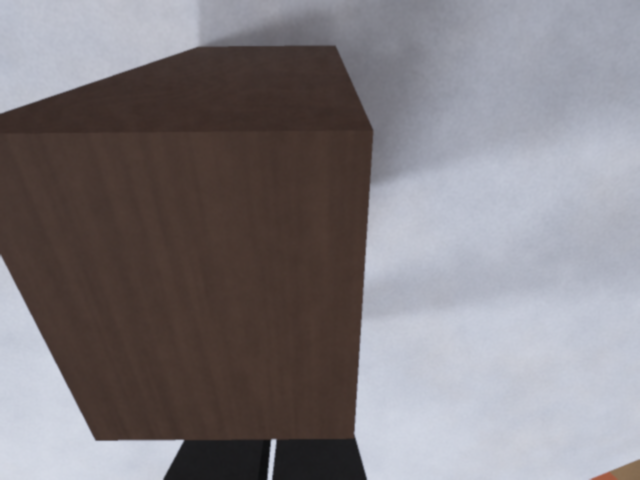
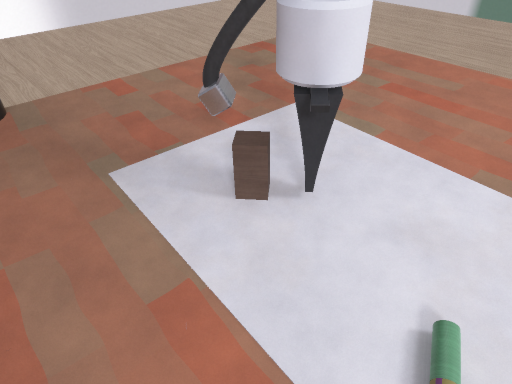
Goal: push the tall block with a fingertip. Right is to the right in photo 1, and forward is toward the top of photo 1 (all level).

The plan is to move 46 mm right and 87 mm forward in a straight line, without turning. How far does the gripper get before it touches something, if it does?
About 34 mm
